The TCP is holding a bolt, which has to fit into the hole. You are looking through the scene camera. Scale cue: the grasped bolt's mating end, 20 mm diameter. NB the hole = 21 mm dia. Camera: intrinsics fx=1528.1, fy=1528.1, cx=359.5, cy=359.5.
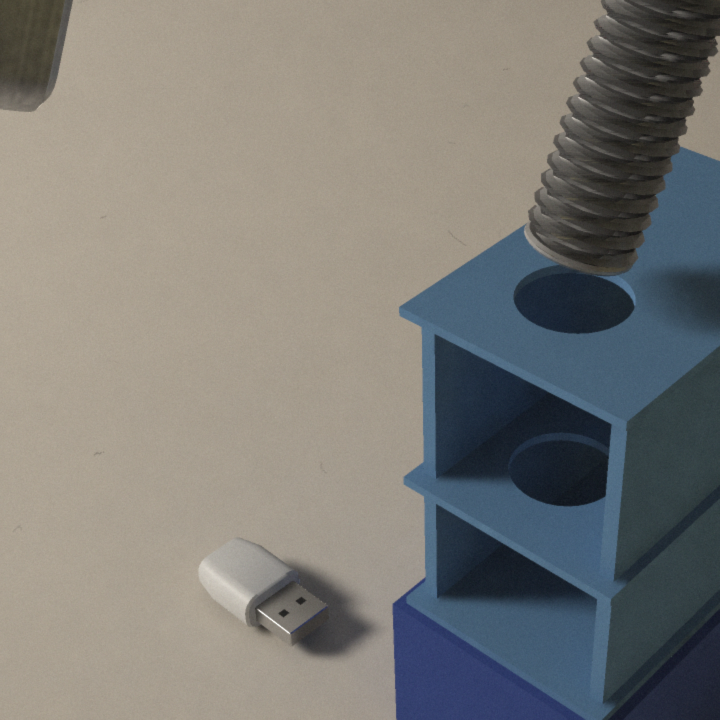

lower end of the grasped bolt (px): x=577, y=249
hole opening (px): x=574, y=297
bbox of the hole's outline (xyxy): [513, 264, 635, 333]
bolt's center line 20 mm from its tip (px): x=617, y=141
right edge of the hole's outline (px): x=635, y=301
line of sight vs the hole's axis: 55°
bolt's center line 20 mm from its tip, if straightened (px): x=583, y=144
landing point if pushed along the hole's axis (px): x=574, y=297
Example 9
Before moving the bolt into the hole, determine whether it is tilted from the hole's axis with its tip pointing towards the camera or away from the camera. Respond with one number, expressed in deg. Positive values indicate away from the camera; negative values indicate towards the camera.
-10
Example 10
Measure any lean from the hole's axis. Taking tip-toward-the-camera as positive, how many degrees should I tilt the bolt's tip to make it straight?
-10 degrees
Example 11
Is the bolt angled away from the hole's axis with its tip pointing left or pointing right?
left
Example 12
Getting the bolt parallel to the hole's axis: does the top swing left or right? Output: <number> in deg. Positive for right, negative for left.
-15
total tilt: 18°
